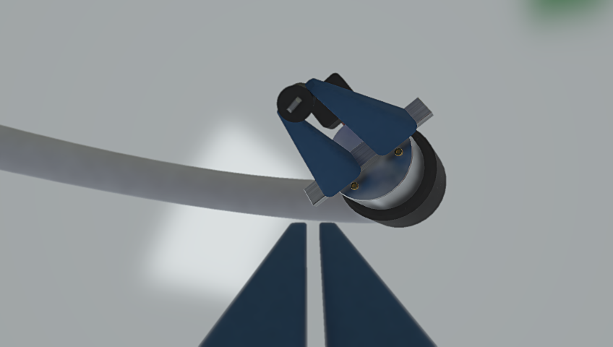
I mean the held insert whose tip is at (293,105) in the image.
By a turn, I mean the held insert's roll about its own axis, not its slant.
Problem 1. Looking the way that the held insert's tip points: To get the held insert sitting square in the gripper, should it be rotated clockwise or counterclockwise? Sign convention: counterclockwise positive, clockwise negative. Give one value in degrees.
+7
